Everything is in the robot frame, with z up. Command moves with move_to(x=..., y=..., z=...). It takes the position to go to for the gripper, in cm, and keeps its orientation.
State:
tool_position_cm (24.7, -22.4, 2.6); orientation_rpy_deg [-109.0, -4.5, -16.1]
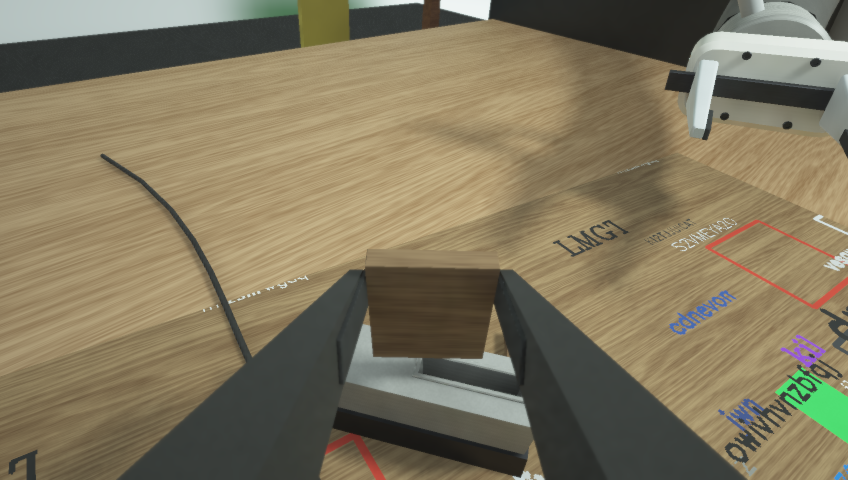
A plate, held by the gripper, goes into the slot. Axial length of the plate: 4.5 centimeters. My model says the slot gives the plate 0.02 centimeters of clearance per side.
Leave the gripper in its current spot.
move_to(x=24.7, y=-22.4, z=2.6)
